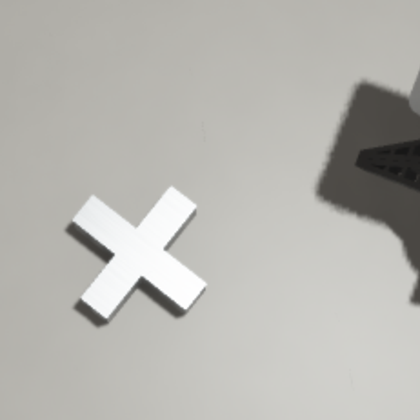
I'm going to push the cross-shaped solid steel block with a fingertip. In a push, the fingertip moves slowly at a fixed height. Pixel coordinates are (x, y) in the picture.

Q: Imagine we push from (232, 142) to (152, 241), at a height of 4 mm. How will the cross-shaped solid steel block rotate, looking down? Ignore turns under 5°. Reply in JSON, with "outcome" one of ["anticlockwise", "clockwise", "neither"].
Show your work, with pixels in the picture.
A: In the picture, it goes mostly down.
The center of mass is at (139, 255).
The push's line passes through the center of mass.
Pushing down, through the center of mass, slides it with almost no turn.
Answer: {"outcome": "neither"}
